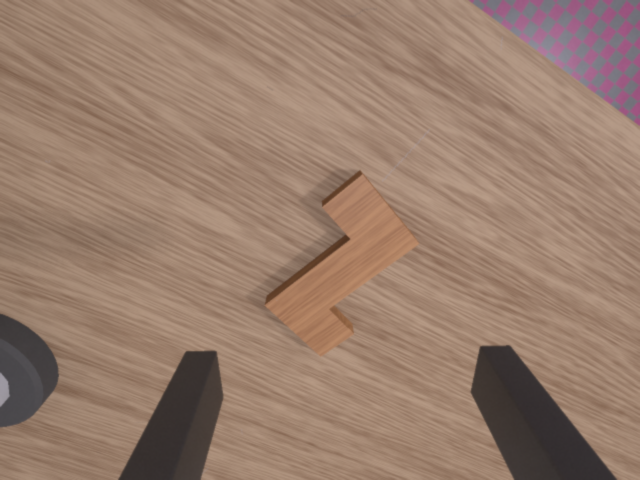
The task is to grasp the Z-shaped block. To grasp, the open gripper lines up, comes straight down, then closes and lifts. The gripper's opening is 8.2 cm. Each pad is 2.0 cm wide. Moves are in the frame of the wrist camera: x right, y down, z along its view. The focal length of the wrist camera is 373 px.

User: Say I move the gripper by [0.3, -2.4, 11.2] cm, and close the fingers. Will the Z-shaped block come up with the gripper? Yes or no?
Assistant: Yes

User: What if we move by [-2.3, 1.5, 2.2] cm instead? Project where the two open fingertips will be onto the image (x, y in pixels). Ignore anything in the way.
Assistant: [174, 394] and [390, 389]

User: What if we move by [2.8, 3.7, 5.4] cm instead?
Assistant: [312, 413] and [487, 410]

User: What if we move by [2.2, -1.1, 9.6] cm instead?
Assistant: [302, 296] and [444, 294]

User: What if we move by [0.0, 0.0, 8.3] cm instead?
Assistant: [261, 319] and [411, 317]

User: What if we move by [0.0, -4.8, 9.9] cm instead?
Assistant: [265, 232] and [405, 230]

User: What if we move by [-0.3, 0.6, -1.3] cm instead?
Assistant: [197, 412] and [482, 406]

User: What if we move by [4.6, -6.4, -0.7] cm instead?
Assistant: [366, 170] and [636, 167]
